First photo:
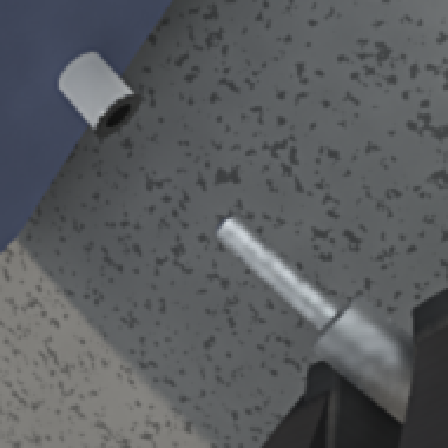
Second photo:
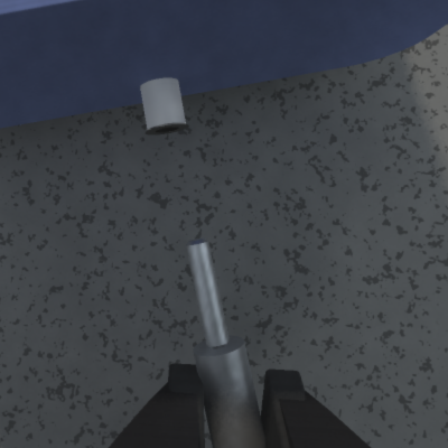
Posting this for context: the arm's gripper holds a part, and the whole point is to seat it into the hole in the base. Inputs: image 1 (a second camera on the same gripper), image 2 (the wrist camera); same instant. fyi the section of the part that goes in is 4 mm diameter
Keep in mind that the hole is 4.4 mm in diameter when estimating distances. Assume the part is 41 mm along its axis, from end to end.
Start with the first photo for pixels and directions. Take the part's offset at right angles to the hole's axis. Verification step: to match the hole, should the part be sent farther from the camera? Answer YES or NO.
YES

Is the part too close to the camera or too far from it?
Too close

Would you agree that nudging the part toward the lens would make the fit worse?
Yes

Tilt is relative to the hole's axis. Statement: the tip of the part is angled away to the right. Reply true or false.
false
